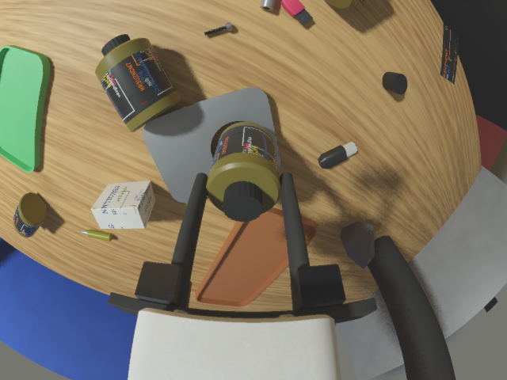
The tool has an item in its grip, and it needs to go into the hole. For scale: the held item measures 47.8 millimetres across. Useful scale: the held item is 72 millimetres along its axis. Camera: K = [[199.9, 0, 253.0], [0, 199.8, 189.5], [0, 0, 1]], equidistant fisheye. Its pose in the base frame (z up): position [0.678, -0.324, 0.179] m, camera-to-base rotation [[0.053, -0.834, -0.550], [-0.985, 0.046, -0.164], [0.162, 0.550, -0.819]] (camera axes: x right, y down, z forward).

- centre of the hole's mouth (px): (238, 148)
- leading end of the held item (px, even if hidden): (246, 146)
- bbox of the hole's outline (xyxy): [210, 121, 265, 172]
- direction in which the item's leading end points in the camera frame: [0.00, -0.68, 0.73]
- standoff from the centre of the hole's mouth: 6 mm
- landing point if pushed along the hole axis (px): (245, 143)

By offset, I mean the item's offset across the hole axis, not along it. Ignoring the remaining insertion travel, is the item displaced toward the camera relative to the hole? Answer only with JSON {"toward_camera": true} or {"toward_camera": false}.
{"toward_camera": true}

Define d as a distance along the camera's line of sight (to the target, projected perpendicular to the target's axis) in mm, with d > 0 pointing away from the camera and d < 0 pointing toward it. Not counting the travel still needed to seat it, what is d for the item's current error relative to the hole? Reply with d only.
-2

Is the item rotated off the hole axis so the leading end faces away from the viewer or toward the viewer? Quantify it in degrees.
toward, 7°

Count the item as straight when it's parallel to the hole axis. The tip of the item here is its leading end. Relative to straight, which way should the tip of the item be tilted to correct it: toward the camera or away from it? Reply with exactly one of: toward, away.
away

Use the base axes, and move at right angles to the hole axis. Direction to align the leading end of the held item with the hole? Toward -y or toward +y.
+y

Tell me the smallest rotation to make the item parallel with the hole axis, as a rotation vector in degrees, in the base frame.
[9, 10, 0]

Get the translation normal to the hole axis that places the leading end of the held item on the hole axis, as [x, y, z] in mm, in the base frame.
[-4.3, 5.7, 0.0]

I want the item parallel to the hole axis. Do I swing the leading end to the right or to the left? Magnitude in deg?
left, 11°

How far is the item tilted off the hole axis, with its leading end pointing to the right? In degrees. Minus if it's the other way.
11

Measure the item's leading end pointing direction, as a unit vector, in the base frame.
[0.17, -0.15, -0.97]
